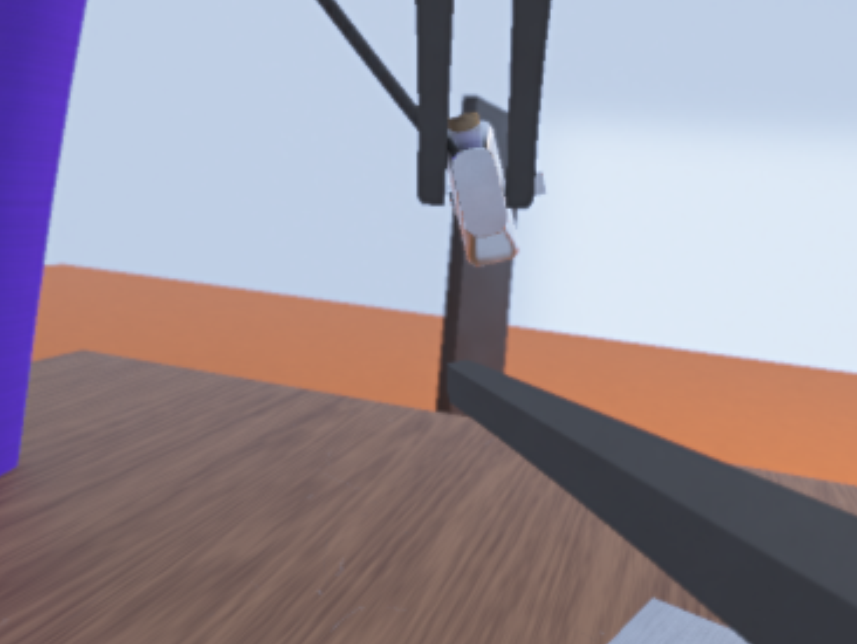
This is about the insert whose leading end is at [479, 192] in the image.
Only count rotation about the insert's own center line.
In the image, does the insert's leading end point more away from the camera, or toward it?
Toward

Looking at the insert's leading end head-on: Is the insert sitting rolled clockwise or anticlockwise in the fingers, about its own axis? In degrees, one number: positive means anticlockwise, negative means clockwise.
15

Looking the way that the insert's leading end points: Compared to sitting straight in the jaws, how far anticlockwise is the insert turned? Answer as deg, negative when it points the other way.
-15

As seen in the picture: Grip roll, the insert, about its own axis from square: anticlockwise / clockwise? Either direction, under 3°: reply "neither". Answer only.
Anticlockwise
